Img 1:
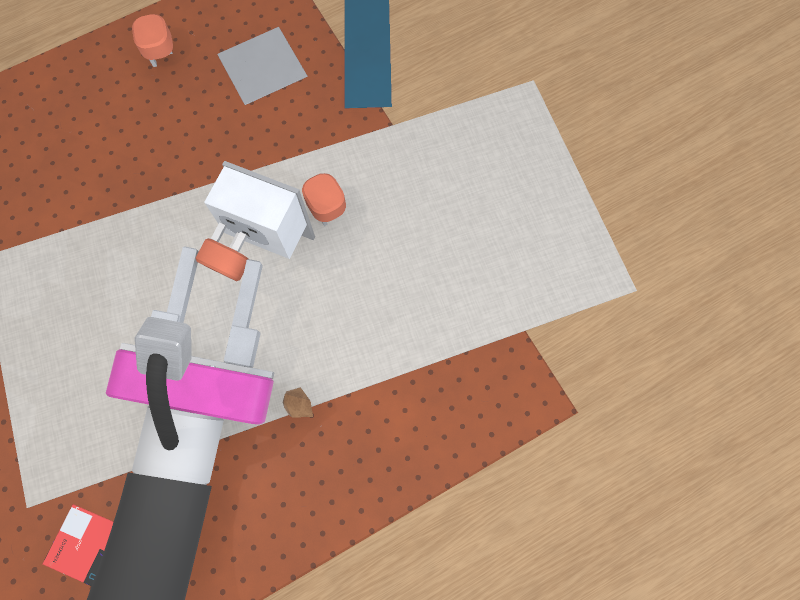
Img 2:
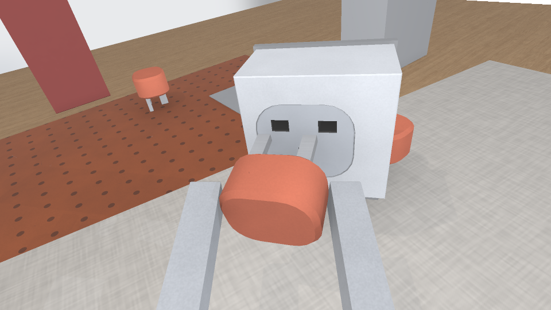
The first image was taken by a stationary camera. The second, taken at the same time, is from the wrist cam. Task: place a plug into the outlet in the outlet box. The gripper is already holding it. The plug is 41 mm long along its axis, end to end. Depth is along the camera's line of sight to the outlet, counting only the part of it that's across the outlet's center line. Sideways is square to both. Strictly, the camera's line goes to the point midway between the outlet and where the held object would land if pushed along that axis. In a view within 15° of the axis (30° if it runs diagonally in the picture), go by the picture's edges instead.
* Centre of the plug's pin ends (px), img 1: (237, 231)
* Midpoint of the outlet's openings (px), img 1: (244, 230)
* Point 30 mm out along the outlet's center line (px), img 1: (228, 259)
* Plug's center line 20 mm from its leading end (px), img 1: (227, 251)
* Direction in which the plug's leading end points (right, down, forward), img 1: [0.44, -0.89, 0.10]
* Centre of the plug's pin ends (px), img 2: (290, 151)
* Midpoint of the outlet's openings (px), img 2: (304, 143)
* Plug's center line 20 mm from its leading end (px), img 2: (280, 183)
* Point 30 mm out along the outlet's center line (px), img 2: (293, 185)
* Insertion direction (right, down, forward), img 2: [0.22, -0.59, 0.78]
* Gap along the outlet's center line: 2.0 mm
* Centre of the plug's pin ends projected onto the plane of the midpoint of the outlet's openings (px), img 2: (291, 149)
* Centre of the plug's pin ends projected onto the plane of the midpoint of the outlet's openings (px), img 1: (238, 229)

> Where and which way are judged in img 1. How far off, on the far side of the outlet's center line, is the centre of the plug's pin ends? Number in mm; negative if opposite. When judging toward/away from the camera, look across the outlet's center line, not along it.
5.9

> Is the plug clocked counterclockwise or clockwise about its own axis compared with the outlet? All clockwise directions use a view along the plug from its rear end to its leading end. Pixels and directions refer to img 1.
Counterclockwise

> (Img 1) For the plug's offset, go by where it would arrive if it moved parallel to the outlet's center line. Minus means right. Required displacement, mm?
-4.6 mm

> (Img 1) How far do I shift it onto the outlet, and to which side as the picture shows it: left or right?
4.6 mm to the right

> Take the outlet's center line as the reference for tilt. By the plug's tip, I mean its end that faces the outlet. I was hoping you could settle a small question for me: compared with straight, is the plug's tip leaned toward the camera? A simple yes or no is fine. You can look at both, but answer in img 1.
Yes

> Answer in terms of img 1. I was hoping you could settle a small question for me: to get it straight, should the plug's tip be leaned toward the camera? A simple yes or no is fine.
No

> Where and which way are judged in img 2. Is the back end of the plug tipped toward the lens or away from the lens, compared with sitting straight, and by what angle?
Away from the lens, 10°

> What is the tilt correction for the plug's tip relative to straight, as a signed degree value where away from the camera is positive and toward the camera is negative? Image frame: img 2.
+10°
